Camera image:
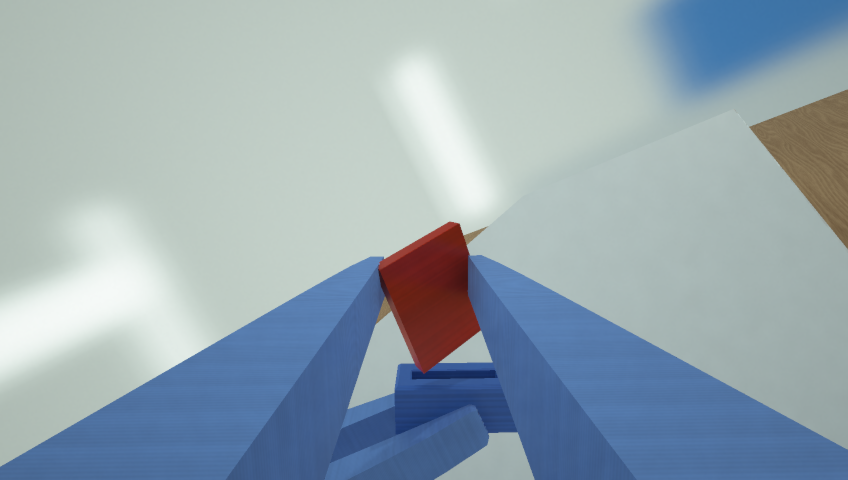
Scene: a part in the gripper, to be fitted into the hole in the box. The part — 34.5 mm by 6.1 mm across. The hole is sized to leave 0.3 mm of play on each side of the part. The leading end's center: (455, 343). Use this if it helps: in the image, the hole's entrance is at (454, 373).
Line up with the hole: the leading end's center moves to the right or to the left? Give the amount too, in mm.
0.4 mm left
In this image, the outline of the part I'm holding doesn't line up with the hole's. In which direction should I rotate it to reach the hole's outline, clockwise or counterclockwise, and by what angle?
Clockwise, 31.0°.
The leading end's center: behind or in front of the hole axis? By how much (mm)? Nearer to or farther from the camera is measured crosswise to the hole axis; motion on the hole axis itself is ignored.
4.9 mm in front
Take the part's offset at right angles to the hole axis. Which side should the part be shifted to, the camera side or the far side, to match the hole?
The far side, 4.9 mm.
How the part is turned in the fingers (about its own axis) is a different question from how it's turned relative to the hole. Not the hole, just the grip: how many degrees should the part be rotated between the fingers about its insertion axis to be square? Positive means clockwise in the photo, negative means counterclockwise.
33.2°
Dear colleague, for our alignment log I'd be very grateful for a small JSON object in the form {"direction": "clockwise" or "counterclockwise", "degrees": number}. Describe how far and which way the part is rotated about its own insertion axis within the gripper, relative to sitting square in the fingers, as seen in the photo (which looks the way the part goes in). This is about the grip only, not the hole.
{"direction": "counterclockwise", "degrees": 33.2}
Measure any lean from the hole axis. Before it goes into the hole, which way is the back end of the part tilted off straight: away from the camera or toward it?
The back end is tilted 14.8° toward the camera.
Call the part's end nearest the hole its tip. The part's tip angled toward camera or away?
away
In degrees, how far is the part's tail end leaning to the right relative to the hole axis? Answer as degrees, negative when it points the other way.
-16.8
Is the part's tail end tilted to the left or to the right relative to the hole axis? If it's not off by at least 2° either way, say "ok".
Left
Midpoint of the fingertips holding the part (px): (426, 274)
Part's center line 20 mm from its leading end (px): (439, 302)
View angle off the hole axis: 61.0°
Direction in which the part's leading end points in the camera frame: [0.32, 0.88, 0.36]
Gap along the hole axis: 15.3 mm
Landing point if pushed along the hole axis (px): (455, 380)
